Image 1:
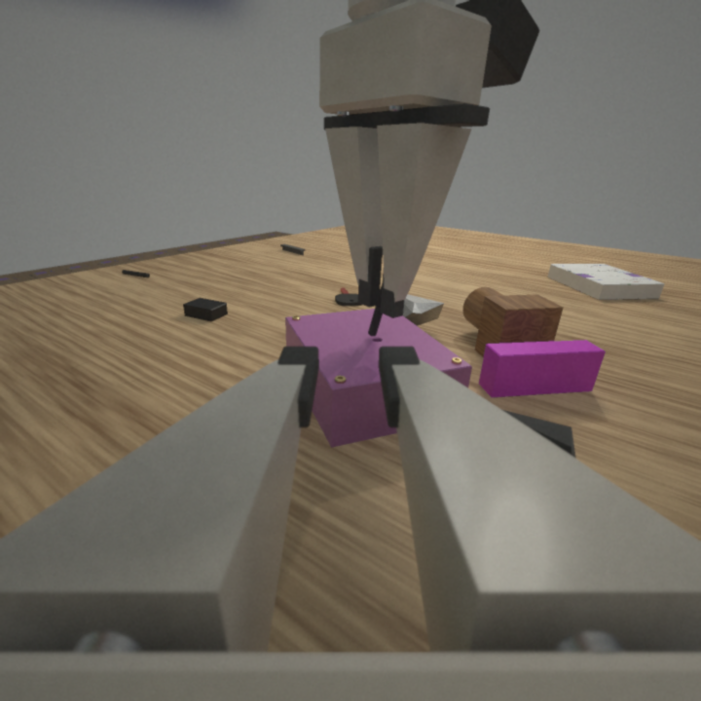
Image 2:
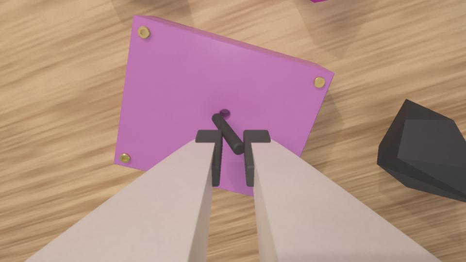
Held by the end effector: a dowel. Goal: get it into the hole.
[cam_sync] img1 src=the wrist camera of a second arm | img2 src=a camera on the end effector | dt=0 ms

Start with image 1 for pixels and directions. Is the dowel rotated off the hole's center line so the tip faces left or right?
Left
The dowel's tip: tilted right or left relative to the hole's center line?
Left
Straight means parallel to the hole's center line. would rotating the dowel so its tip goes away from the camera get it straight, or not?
no
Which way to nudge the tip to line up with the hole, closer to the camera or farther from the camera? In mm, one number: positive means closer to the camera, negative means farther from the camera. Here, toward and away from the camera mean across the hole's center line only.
2.4
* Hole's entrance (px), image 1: (377, 339)
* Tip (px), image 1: (371, 334)
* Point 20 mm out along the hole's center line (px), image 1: (379, 304)
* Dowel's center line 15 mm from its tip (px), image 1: (378, 312)
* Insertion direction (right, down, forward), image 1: [-0.04, 0.90, 0.42]
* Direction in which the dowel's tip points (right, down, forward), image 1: [-0.19, 0.75, 0.63]
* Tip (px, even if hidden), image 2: (216, 117)
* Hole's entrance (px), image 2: (224, 115)
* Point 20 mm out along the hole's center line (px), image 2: (223, 130)
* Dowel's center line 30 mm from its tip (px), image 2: (236, 144)
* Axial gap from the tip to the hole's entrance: 1.9 mm
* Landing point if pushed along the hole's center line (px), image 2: (216, 116)
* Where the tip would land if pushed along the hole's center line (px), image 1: (371, 337)
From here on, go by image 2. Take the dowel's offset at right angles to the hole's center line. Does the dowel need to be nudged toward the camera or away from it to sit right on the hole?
Toward it
